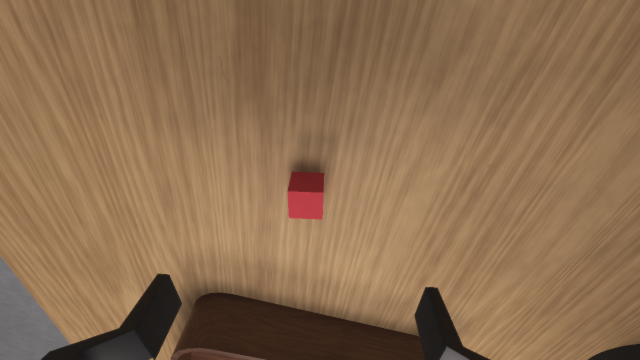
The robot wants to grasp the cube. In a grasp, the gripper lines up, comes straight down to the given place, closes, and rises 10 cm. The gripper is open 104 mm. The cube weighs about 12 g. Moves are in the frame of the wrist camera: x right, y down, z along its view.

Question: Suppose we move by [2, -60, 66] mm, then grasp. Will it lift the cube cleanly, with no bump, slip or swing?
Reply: No
